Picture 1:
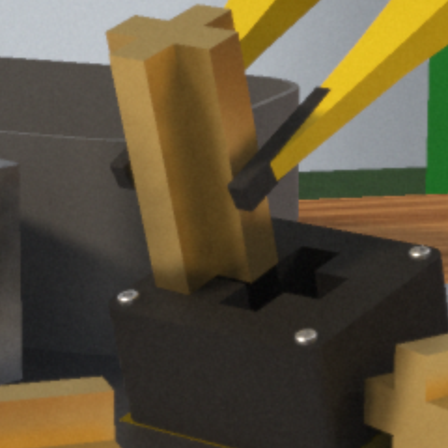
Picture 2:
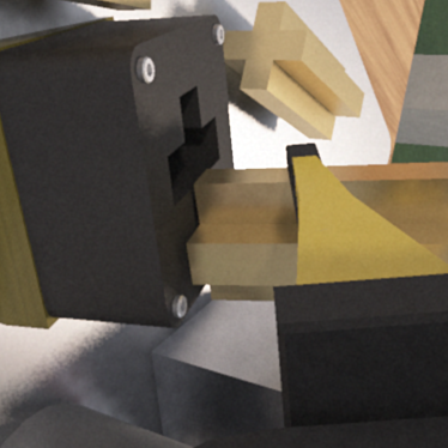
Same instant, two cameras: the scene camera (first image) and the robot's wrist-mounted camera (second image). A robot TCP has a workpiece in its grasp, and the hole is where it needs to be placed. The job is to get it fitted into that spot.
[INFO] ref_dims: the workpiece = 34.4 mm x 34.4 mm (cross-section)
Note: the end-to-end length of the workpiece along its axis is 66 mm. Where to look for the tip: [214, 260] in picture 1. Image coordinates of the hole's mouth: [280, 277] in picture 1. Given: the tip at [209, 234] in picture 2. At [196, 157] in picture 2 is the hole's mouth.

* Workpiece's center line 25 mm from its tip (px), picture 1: [198, 177]
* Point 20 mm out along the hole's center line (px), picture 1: [268, 208]
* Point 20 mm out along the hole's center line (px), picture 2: [269, 158]
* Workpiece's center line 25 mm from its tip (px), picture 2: [298, 234]
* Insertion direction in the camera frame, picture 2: [-0.96, -0.03, 0.28]
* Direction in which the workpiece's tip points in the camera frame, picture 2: [-0.97, 0.02, 0.25]
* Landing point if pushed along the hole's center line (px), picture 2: [205, 234]
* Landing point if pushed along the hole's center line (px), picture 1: [215, 264]

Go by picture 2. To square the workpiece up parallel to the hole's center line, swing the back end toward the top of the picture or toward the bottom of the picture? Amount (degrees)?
2.5 degrees down

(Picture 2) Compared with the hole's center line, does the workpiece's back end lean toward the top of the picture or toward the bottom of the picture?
Up

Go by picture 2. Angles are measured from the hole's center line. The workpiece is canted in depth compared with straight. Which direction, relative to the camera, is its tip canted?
Toward the camera

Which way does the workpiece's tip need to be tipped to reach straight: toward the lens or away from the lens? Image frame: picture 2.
Away from the lens, by 1.7°.

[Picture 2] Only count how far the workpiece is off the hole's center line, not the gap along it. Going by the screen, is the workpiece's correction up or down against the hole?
The correction is up on the screen.

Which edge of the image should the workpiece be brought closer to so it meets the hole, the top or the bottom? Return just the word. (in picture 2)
top

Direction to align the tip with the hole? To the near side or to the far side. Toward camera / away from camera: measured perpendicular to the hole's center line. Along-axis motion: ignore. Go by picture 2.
Near side
